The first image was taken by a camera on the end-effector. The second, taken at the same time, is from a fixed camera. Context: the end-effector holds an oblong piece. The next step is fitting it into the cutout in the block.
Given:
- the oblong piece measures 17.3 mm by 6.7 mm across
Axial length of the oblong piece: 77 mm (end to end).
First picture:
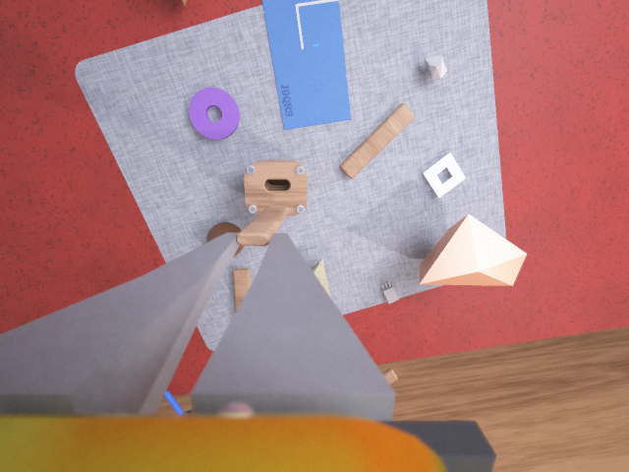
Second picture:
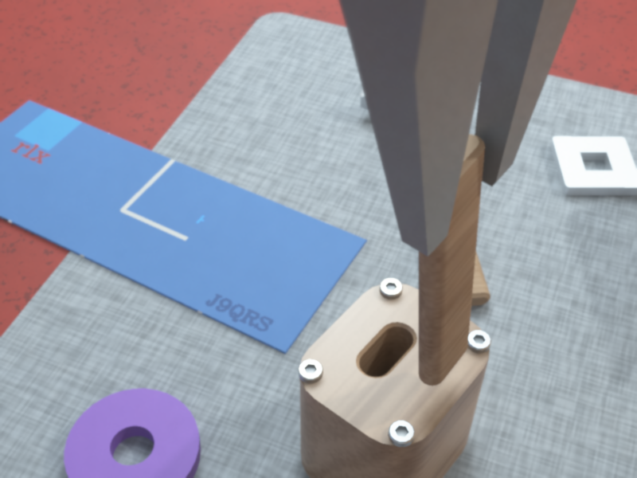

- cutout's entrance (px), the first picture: (277, 185)
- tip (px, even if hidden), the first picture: (277, 209)
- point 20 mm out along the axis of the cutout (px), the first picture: (275, 189)
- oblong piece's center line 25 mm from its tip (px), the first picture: (271, 216)
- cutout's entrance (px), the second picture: (386, 349)
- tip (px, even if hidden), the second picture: (443, 361)
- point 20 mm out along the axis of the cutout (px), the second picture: (391, 303)
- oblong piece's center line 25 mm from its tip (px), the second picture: (445, 308)
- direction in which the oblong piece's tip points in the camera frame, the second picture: [0.09, 0.62, 0.78]
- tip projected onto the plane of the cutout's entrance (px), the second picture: (439, 380)
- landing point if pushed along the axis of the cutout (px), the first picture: (278, 207)

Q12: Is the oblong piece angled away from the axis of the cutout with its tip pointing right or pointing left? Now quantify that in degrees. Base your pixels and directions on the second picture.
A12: 5° right

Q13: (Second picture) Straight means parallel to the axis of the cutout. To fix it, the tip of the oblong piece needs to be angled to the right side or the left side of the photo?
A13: It needs to be angled to the left side.

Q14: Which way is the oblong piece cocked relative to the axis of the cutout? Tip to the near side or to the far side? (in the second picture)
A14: far side

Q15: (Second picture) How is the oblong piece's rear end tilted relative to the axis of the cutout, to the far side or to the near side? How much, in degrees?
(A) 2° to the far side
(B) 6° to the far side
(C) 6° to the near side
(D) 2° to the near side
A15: C

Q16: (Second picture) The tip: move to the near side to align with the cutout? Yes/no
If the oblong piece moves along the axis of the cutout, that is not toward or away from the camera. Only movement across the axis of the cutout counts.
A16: no

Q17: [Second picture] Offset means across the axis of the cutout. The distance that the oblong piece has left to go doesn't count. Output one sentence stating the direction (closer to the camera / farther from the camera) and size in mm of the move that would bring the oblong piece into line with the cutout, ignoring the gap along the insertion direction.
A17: Move it 7 mm farther from the camera.
